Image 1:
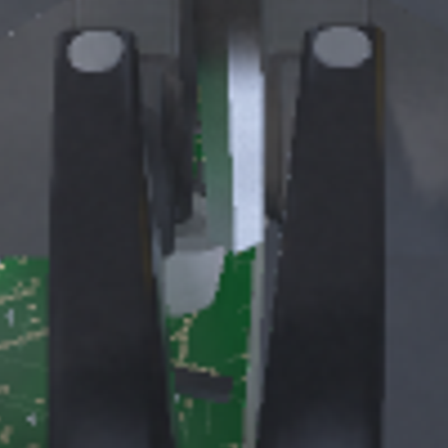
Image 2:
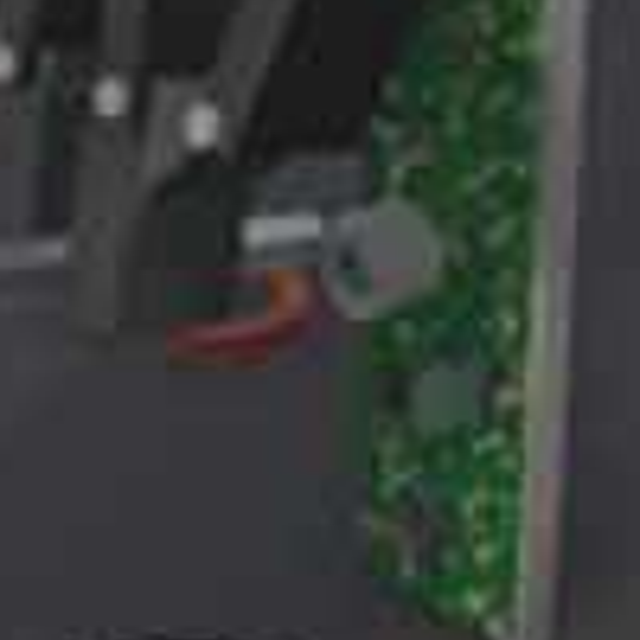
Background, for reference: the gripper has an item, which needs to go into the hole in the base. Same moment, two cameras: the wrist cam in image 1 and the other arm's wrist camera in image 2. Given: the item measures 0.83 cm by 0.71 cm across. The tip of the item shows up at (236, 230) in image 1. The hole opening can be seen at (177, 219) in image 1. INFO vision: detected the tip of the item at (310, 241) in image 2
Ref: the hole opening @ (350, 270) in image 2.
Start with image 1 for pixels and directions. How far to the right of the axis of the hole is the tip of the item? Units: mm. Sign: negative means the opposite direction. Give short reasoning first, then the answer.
Tip at (236, 230), hole at (177, 219)
Gap along the axis ≈ 1.4 mm
Pushed straight in, it lands at (234, 238)
Its miss has a component of 59.9 px to the right
Scale that way ≈ 7.39 px/mm
Offset = 59.9 / 7.39 = 8.1 mm
Answer: 8.1

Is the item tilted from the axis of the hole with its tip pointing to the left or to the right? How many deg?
11° right

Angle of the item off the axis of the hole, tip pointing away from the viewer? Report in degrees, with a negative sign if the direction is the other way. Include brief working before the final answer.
If it were straight, the item would be seen about 56° from end-on
It's seen about 38° from end-on
Its rear end leans 56 - 38 = 18° toward the viewer, so its tip points away from the viewer
Answer: 18

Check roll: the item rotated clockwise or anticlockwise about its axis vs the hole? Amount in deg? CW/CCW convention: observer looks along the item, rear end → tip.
Hard to tell from this view: probably between 18° clockwise and 13° anticlockwise. A closer look or another angle would help.
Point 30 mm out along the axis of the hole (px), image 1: (221, 22)
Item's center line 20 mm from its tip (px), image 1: (231, 129)
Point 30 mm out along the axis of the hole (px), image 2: (174, 334)
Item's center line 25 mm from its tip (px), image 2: (193, 254)
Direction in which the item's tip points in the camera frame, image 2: [0.67, -0.01, 0.74]
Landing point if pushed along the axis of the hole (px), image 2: (317, 238)

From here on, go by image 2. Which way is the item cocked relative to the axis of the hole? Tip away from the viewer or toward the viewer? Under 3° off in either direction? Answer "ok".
Away
